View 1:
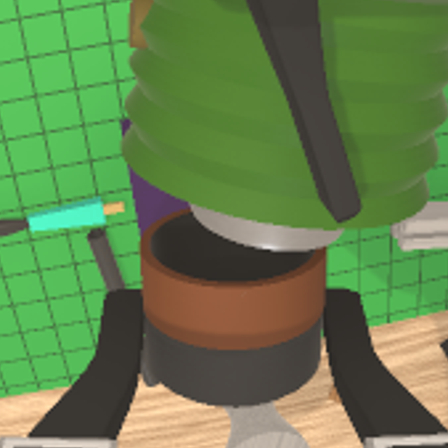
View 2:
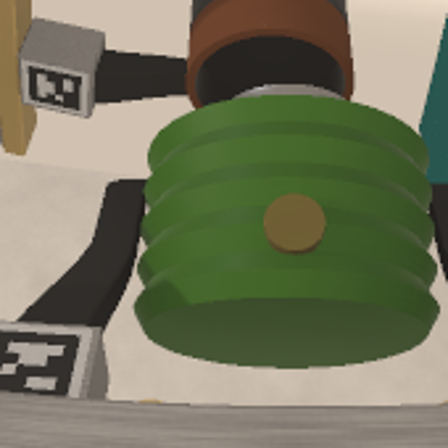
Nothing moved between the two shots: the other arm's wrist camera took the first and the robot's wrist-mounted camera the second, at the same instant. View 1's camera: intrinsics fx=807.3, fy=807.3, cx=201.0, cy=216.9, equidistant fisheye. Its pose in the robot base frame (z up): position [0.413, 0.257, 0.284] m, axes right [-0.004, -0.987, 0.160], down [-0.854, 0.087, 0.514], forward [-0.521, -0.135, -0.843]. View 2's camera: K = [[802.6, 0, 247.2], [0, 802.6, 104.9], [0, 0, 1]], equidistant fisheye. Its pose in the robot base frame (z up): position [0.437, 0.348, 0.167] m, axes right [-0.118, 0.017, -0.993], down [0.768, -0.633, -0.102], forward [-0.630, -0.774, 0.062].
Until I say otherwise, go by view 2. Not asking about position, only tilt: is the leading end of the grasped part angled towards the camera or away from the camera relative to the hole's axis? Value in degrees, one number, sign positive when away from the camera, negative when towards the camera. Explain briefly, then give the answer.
If it were straight, the grasped part would be seen about 52° from end-on
It's seen about 60° from end-on
Its back end leans 60 - 52 = 8° away from the camera, so its leading end points towards the camera
Answer: -8

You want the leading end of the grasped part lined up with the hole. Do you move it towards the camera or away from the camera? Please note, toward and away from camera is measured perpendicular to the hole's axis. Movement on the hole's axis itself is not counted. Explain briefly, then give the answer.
View 2: leading end at [288, 120], hole at [270, 88]
View 1: leading end at [267, 215], hole at [233, 240]
Let g be the gap along the axis, d the offset away from view 2's camera, and s the offset to the right in view 2
s ≈ 3.3 mm
In view 2 it looks 6.2 mm out along the axis: 0.76 g + 0.65 d - 0.01 s = 6.2
In view 1 it looks 5.8 mm across the axis (right is positive): 0.97 d - 0.25 s = 5.8
Solving: g = 2.4 mm, d = 6.8 mm
Answer: Towards

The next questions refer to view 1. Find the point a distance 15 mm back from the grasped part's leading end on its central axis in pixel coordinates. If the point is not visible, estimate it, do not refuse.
[281, 133]

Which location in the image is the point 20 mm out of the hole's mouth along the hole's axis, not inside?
[232, 127]

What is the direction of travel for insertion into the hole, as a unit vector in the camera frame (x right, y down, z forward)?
[0.02, 0.91, 0.42]

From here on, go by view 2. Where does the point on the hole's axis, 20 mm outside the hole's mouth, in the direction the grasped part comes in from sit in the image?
[271, 176]

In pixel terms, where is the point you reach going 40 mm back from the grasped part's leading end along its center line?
[286, 324]

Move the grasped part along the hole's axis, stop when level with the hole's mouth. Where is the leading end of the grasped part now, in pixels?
[288, 110]

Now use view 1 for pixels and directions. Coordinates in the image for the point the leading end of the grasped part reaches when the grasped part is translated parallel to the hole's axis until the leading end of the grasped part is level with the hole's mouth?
[266, 227]

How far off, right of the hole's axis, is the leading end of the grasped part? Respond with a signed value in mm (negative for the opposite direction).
5.7

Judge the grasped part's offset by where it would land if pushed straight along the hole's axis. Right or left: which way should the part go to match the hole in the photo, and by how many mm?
Left, 5.7 mm
